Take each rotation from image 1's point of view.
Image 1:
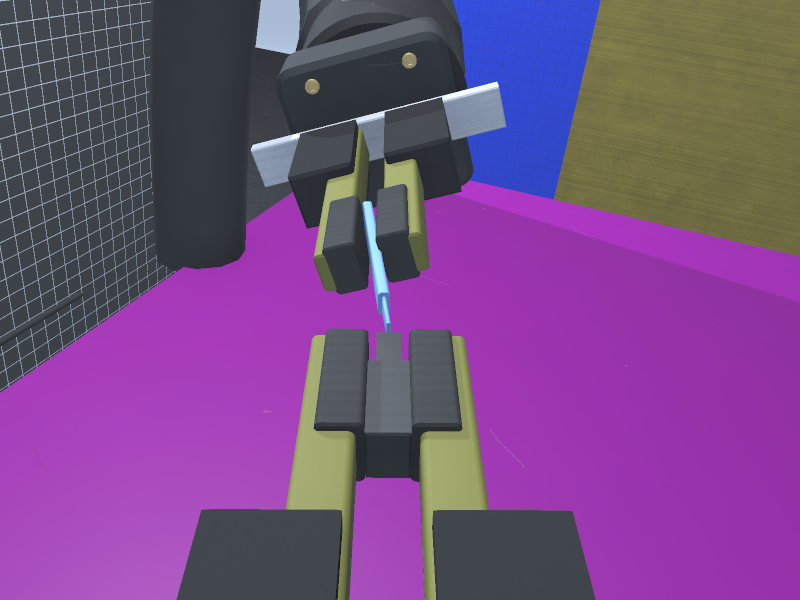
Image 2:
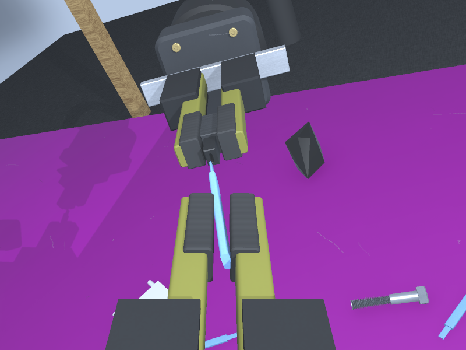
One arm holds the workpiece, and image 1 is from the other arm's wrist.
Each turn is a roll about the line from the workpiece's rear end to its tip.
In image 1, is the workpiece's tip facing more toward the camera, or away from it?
Toward
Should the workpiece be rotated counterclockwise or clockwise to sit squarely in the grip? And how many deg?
Counterclockwise, 16°
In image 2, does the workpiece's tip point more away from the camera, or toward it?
Away
